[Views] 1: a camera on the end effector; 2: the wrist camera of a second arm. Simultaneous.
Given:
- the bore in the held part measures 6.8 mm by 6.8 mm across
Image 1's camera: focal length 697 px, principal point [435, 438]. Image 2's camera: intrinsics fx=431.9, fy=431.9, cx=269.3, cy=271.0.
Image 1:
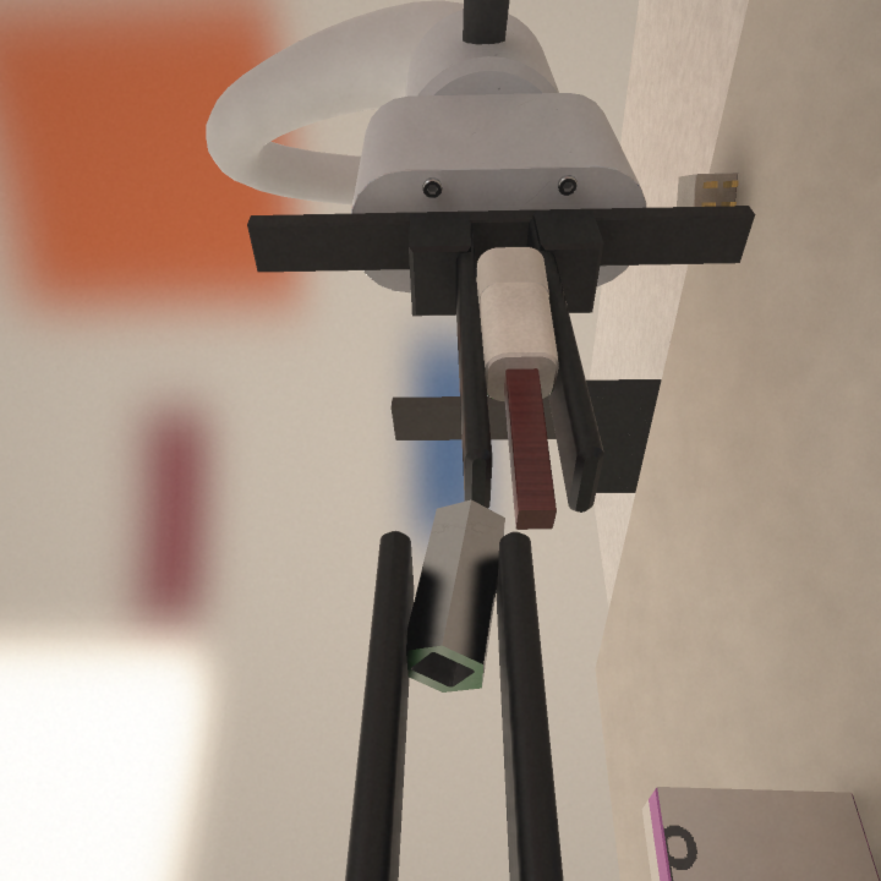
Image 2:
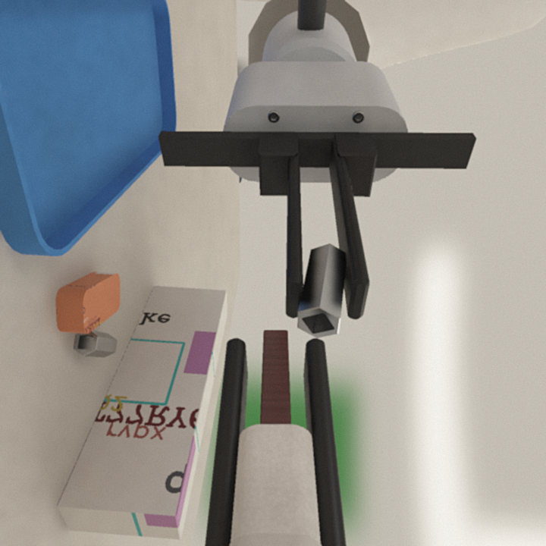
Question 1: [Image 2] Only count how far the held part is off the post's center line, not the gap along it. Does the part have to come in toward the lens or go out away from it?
out
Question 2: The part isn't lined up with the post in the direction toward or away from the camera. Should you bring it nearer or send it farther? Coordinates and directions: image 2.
Farther
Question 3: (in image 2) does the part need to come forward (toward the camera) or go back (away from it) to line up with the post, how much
back, 2.4 mm
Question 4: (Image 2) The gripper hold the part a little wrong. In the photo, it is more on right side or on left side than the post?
Right side
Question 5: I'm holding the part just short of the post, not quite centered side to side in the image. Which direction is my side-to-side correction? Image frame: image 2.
Leftward.
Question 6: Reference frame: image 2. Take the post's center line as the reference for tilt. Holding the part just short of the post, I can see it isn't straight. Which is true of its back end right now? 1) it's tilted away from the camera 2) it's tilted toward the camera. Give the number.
2
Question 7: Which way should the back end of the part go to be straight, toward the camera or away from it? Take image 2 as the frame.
Away from the camera, by 9°.
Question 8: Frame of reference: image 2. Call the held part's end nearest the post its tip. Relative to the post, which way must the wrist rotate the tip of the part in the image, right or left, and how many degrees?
Right, 11 degrees
